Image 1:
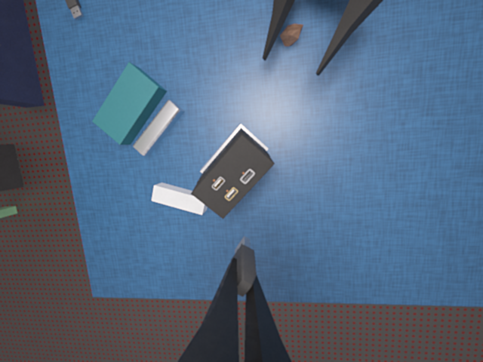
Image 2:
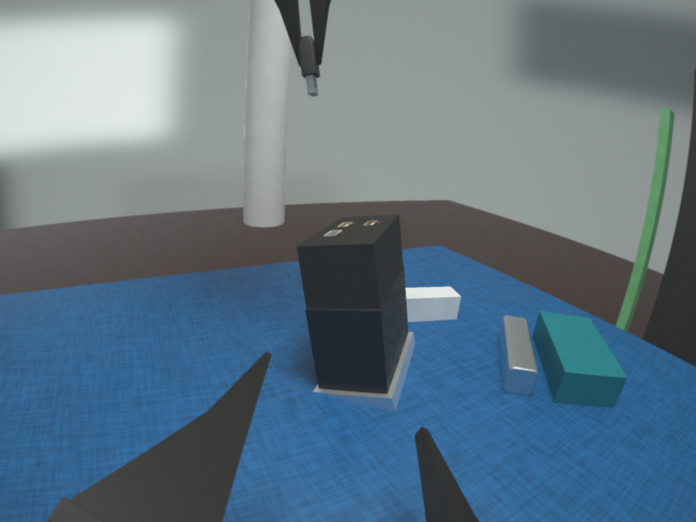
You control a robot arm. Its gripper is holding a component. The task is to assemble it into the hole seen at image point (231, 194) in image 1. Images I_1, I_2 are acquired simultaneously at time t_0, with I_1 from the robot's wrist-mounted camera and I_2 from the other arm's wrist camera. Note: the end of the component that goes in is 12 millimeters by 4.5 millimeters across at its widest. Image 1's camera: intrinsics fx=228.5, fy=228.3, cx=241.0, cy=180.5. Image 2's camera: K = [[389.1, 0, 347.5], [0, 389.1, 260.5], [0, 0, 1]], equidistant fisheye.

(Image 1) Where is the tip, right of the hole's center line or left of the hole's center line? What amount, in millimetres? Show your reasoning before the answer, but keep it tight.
Tip at (242, 244), hole at (231, 194)
Gap along the axis ≈ 84.5 mm
Pushed straight in, it lands at (241, 197)
Its miss has a component of 10.0 px right
Scale that way ≈ 1.0 px/mm
Offset = 10.0 / 1.0 = 10.0 mm
Final answer: 10.0 mm right
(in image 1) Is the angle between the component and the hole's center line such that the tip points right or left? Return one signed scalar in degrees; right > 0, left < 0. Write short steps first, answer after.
Tip at (242, 244)
30 mm back along its center line: (242, 276)
If it were straight, that would be at (243, 276)
The difference has a component of 0.6 px left
At about 1.91 px/mm, that's 0.6 / 1.91 = 0.3 mm
Its back end leans asin(0.3 / 30) = 1° that way, so its tip points right
Final answer: +1
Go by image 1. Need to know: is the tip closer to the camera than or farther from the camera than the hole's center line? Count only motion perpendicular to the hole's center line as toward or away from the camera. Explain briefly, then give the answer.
Image 1: tip at (242, 244), hole at (231, 194)
Image 2: tip at (313, 95), hole at (345, 224)
Let g be the gap along the axis, d the offset away from image 1's camera, and s the offset to the right in image 1
s ≈ 10.0 mm
In image 1 it looks 31.7 mm out along the axis: 0.34 g + 0.94 d - 0.06 s = 31.7
In image 2 it looks 83.0 mm out along the axis: 0.98 g + 0.17 d - 0.06 s = 83.0
Solving: g = 84.7 mm, d = 3.7 mm
Final answer: farther
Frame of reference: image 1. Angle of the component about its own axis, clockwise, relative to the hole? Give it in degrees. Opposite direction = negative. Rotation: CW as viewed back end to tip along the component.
-10
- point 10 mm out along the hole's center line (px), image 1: (231, 197)
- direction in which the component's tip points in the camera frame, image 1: [0.00, -0.29, 0.96]
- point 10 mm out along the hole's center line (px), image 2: (343, 209)
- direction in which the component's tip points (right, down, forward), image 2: [0.10, 0.96, 0.26]
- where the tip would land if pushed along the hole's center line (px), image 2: (328, 226)
